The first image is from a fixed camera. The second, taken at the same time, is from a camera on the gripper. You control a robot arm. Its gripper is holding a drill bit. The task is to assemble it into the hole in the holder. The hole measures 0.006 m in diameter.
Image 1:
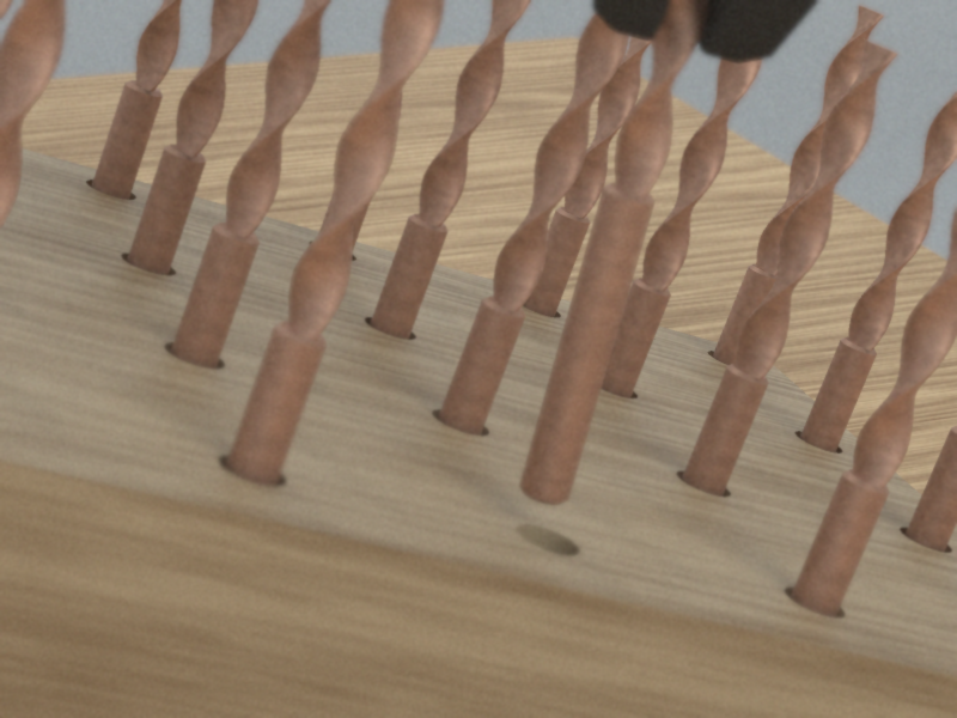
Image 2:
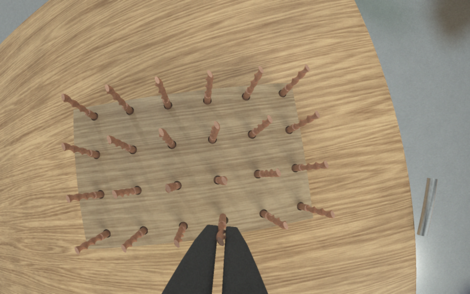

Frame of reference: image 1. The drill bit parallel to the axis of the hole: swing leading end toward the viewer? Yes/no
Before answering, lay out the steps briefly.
If it were straight, the drill bit would be seen about 73° from end-on
It's seen about 71° from end-on
Its rear end leans 73 - 71 = 2° toward the viewer, so its leading end points away from the viewer
Answer: yes
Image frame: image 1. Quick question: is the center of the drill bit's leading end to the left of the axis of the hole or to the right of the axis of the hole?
left
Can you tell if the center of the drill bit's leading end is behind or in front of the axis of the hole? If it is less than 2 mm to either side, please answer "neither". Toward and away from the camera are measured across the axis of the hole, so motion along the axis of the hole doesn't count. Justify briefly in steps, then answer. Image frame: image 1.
Leading end at (542, 496), hole at (548, 539)
Gap along the axis ≈ 2.8 mm
Pushed straight in, it lands at (532, 524)
Its miss has a component of 8.7 px away from the viewer
Scale that way ≈ 3.43 px/mm
Offset = 8.7 / 3.43 = 2.5 mm
Answer: behind
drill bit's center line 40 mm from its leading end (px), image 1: (667, 59)
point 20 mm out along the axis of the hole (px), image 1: (629, 331)
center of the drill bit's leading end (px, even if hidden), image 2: (222, 216)
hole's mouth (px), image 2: (223, 220)
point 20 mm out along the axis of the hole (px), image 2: (226, 225)
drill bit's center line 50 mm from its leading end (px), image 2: (221, 234)
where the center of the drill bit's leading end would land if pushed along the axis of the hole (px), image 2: (222, 216)
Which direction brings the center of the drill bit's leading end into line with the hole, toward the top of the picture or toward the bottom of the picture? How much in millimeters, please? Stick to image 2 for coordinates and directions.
down, 3.0 mm
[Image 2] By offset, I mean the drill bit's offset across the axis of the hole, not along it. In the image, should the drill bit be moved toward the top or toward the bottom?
Bottom
